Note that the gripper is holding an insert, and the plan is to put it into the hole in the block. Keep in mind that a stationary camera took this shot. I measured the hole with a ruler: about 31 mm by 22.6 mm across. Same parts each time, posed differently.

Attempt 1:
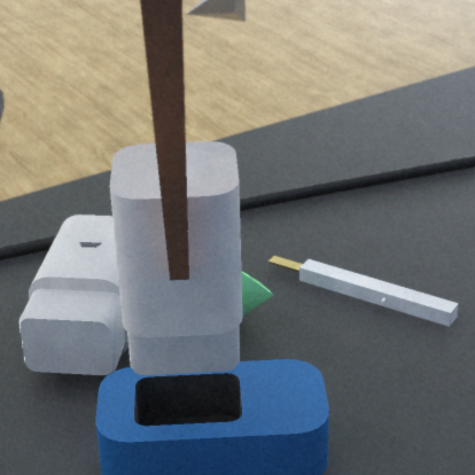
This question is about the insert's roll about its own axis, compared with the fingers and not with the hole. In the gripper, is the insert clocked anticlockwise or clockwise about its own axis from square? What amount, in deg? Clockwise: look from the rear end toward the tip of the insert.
0.0 deg
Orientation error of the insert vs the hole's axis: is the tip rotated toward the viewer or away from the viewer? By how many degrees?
0.0 deg
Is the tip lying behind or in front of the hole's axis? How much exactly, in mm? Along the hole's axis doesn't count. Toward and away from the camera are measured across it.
0 mm
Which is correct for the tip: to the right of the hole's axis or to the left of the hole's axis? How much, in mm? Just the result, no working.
0 mm
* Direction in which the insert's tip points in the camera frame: [0.02, 0.87, 0.49]

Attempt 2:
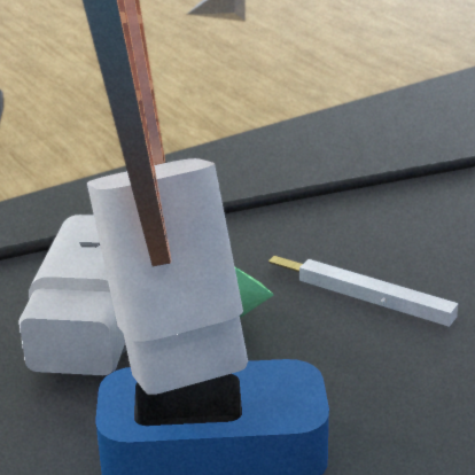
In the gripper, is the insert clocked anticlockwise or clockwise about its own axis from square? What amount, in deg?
Anticlockwise, 15.8 deg
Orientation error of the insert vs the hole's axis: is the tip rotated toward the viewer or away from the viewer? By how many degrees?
Toward, 19.7 deg
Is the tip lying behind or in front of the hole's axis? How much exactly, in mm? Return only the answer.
In front, 4 mm
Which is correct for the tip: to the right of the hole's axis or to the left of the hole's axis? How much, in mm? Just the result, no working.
Right, 1 mm
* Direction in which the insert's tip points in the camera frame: [0.19, 0.97, 0.17]

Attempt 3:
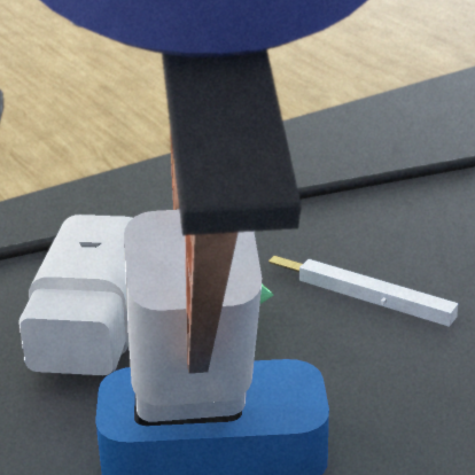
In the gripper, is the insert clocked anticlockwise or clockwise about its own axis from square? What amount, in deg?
0.0 deg
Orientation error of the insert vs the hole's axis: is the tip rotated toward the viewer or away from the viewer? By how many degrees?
Away, 19.0 deg
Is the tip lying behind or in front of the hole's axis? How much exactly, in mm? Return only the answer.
In front, 5 mm
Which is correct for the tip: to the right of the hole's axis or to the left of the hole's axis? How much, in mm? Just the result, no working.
0 mm
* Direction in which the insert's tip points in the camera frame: [-0.05, 0.67, 0.74]
